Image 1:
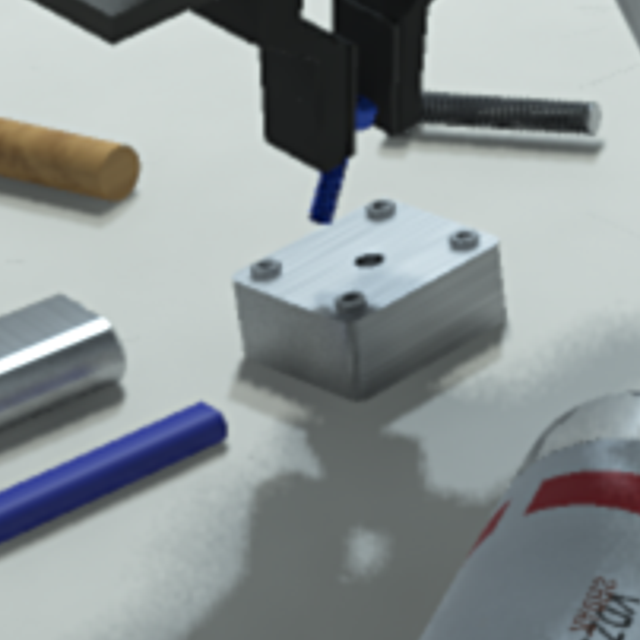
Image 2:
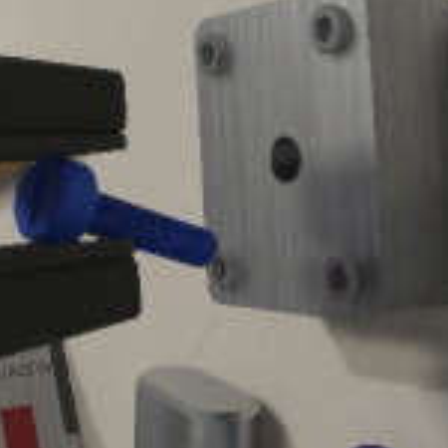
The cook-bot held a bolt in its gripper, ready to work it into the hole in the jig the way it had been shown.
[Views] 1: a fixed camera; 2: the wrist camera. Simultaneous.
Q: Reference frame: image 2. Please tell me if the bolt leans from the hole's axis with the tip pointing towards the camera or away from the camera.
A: Away

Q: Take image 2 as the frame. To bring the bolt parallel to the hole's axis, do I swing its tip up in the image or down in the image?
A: Up

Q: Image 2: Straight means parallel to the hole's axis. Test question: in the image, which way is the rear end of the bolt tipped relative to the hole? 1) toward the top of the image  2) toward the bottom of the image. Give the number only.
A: 1

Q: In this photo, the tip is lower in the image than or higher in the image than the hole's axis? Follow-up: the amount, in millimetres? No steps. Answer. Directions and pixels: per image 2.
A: Lower, 10.4 mm

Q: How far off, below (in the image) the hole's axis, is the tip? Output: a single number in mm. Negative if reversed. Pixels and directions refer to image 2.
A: +10.4

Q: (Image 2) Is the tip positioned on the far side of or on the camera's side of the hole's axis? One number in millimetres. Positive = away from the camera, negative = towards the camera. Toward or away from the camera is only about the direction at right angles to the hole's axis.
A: +0.8

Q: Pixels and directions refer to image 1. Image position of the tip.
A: (320, 220)

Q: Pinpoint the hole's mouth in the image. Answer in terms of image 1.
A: (369, 260)

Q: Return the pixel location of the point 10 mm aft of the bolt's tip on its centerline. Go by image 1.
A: (332, 173)

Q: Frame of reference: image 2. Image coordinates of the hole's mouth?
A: (285, 159)

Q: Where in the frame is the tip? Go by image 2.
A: (203, 249)

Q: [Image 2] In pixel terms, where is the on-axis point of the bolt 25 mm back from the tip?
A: (41, 196)

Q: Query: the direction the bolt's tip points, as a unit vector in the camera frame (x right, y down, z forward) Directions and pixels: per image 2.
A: [0.69, 0.25, 0.68]

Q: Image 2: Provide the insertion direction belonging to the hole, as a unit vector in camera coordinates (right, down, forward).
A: [0.82, -0.07, 0.56]

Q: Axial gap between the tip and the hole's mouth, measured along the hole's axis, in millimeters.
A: 13.5 mm

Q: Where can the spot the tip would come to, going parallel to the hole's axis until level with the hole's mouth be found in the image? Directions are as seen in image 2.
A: (287, 239)

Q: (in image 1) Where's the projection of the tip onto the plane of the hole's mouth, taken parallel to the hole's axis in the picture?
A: (328, 281)
